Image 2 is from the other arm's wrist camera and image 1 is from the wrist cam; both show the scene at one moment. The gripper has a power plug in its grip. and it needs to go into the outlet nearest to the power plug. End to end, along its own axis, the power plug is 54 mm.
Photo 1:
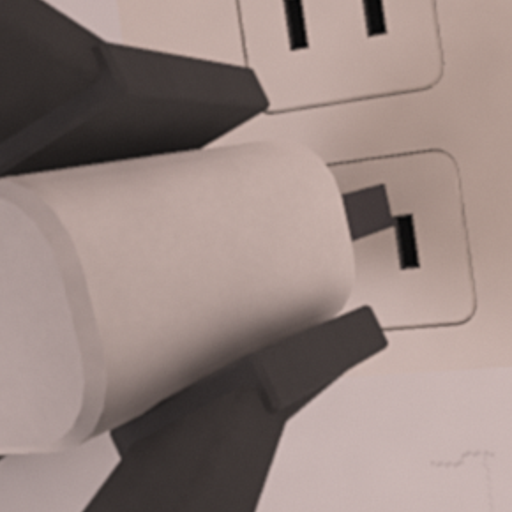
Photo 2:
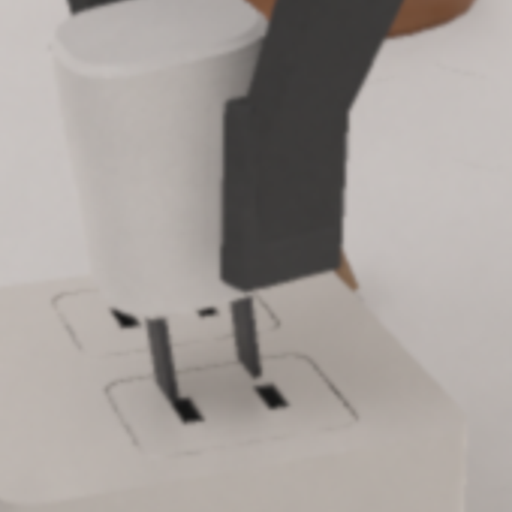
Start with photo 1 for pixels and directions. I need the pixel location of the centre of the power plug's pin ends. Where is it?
(350, 211)

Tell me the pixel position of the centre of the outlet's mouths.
(367, 246)

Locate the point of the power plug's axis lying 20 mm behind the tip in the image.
(253, 240)

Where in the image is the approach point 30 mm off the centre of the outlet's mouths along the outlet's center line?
(236, 286)

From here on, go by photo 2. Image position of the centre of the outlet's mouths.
(229, 403)

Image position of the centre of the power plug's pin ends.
(209, 381)

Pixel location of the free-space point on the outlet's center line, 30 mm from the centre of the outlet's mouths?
(223, 204)

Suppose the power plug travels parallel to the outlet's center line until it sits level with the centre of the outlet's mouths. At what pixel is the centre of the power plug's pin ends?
(209, 388)

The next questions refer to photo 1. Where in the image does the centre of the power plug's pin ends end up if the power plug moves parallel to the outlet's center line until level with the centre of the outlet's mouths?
(354, 210)

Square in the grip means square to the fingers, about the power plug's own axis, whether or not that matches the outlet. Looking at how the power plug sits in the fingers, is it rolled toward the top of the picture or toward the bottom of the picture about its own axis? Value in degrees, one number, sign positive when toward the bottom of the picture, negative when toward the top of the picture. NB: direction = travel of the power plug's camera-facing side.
+18

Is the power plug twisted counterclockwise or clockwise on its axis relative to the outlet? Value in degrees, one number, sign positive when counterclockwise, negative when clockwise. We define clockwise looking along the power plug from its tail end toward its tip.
+3

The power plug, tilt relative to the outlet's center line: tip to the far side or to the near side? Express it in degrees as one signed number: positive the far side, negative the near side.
-7

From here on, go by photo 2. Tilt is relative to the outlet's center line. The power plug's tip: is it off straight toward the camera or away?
Away, by 5°.

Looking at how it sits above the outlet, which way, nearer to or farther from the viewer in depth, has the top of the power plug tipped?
Toward the viewer

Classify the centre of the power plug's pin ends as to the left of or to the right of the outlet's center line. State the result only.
left
